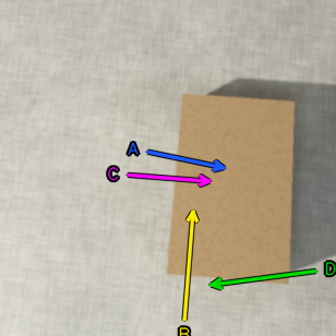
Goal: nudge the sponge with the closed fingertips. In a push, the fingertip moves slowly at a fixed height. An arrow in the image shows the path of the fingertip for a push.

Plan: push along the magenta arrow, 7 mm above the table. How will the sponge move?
It slides along with almost no turn.
